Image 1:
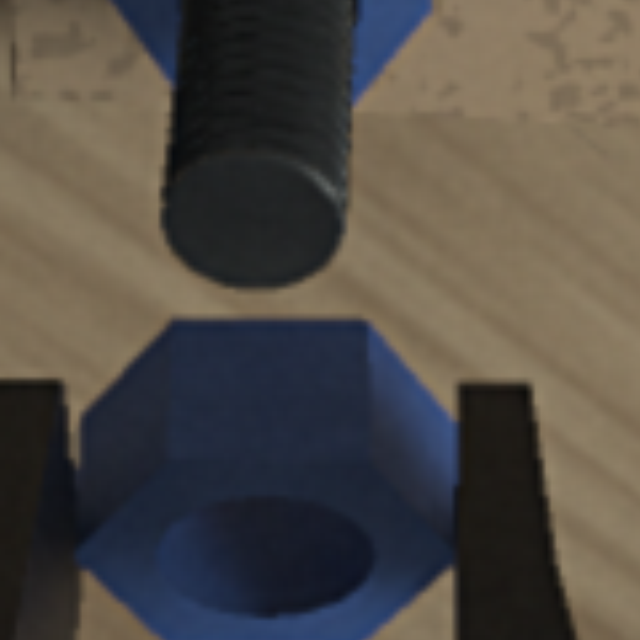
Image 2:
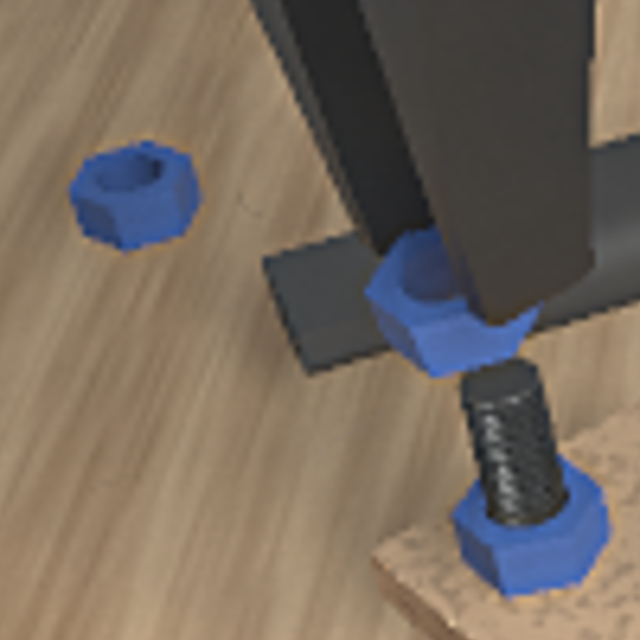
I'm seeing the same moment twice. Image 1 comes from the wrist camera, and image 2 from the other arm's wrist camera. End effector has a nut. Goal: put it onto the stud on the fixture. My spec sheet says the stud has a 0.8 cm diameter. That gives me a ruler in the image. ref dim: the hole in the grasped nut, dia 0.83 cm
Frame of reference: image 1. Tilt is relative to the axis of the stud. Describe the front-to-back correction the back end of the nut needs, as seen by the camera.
Leaning toward the camera
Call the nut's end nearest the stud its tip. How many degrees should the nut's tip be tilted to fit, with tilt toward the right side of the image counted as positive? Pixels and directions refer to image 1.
3°
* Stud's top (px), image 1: [253, 226]
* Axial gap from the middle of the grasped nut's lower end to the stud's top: 8 mm
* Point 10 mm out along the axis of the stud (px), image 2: [479, 294]
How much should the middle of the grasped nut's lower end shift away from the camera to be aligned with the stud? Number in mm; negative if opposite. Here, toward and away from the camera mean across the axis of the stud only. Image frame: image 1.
-2
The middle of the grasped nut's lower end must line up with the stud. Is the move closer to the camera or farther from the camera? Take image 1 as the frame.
Closer
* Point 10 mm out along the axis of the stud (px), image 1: [240, 396]
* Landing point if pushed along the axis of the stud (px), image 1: [276, 269]
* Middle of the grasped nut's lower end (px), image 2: [467, 323]
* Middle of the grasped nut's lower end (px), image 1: [267, 412]
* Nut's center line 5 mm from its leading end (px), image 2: [451, 285]
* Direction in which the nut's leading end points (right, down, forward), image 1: [-0.03, -0.73, 0.68]
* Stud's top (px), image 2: [499, 378]
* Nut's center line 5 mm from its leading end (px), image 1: [266, 518]
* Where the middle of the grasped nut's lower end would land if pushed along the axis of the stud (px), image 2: [484, 394]
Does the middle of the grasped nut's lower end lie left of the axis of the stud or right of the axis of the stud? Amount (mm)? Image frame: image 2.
2 mm left
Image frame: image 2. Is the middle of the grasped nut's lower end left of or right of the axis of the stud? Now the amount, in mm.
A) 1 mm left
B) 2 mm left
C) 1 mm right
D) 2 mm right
B
